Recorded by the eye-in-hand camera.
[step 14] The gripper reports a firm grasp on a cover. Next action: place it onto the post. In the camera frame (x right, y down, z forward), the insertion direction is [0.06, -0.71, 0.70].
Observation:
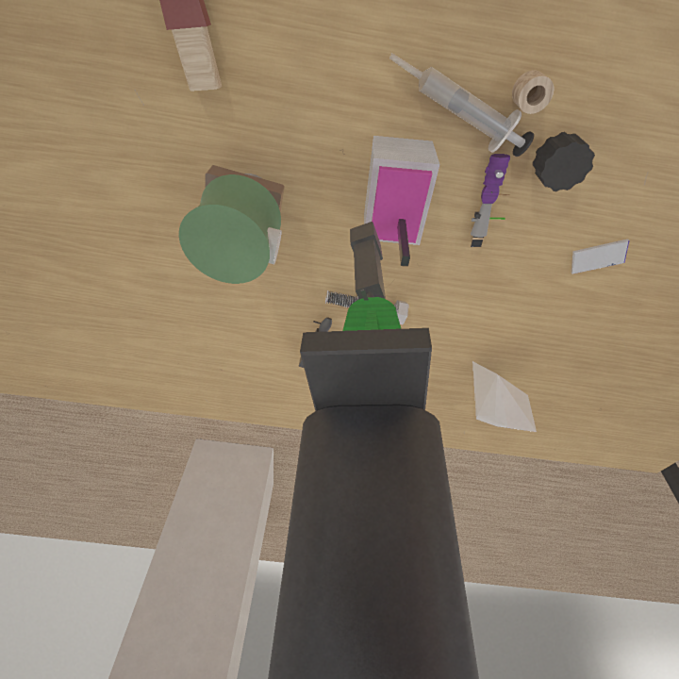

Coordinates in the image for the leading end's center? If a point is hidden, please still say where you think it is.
(365, 237)
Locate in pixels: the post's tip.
(405, 261)
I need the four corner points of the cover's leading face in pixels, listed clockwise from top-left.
(349, 229), (372, 220), (381, 245), (358, 252)
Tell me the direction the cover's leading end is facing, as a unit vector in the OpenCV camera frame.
[0.01, -0.68, 0.74]
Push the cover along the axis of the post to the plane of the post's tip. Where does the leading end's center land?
(365, 230)
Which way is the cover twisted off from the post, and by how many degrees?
Counterclockwise, 25°
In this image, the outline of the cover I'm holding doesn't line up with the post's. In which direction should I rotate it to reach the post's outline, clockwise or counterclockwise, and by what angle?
Clockwise, 25°.
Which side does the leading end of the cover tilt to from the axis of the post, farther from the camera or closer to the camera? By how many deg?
3° farther
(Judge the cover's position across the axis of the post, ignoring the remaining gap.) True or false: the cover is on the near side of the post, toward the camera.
True
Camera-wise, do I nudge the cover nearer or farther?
farther
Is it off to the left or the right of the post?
left
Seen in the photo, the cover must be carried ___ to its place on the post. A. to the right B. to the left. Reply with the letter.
A
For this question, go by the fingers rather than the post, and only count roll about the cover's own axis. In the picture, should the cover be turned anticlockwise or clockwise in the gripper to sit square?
clockwise
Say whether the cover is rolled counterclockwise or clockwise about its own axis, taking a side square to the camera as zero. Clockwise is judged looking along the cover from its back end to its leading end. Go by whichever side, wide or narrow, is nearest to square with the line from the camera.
counterclockwise
